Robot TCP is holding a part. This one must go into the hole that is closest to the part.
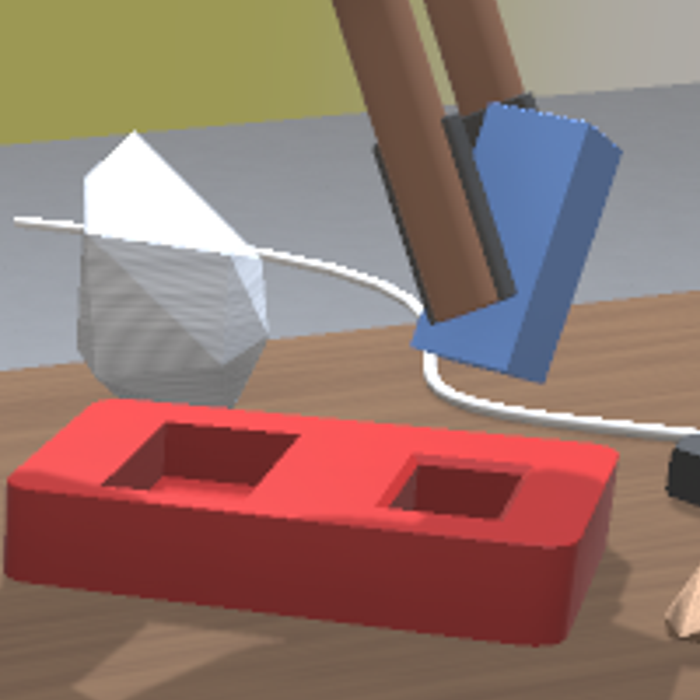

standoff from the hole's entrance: 0.0276 m
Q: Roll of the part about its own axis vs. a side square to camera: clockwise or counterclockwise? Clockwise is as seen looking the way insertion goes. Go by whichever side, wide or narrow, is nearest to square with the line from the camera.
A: clockwise
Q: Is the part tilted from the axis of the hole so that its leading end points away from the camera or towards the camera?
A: towards
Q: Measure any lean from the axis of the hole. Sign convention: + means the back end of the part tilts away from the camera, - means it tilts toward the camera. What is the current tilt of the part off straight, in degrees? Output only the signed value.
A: +16
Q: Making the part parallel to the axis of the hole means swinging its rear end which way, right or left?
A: left
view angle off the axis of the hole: 73°
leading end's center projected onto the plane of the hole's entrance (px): (464, 484)
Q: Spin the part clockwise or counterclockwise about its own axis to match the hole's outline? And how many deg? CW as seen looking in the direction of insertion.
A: counterclockwise, 8°
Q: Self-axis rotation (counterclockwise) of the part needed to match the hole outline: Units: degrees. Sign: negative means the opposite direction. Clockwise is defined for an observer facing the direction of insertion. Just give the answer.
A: 8
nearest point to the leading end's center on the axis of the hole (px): (469, 367)
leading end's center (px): (478, 366)
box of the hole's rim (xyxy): [384, 456, 524, 517]
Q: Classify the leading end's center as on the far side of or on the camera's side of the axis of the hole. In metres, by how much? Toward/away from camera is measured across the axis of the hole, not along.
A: Hard to tell from this view: somewhere between 0.0050 m to the camera's side and 0.0070 m to the far side. I'd look again from closer, or from another side.
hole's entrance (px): (455, 485)
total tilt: 19°
